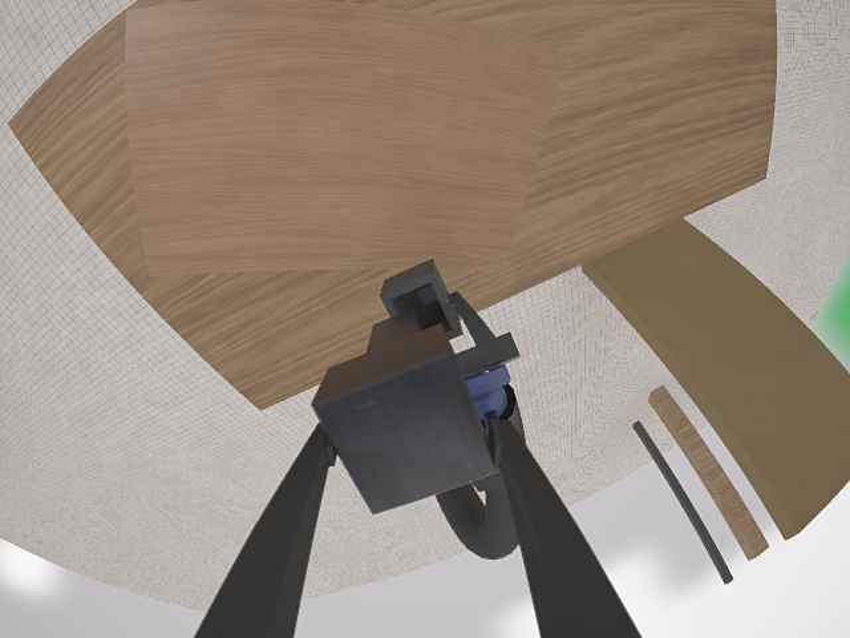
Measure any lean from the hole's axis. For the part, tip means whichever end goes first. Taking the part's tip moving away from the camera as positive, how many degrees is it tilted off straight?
10°

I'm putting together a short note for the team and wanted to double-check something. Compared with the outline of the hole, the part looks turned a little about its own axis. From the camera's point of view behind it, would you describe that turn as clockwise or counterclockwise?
Clockwise

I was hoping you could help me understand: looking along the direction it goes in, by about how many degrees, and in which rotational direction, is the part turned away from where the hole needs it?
3° clockwise

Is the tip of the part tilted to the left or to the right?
The tip is tilted to the left.

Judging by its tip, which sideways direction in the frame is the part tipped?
Left

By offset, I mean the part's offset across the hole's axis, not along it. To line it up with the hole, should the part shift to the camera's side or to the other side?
the camera's side

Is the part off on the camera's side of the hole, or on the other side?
the other side

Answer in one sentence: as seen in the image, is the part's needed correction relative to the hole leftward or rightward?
Its needed correction is rightward.

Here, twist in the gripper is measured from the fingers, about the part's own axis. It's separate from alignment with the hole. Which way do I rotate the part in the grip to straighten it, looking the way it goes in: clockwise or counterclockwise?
clockwise

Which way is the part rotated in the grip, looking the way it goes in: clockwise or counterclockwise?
counterclockwise

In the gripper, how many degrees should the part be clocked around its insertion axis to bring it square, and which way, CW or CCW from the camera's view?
21° CW
